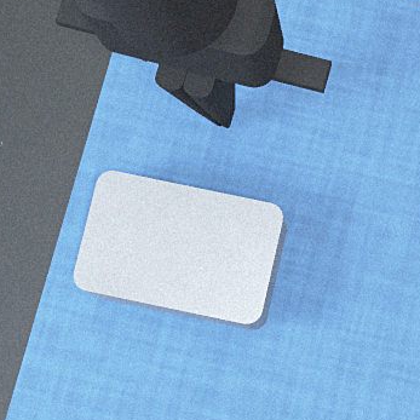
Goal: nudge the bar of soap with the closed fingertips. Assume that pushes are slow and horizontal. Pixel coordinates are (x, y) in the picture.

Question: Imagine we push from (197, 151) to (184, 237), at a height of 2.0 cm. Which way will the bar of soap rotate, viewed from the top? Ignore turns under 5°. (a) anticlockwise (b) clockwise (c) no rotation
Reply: c
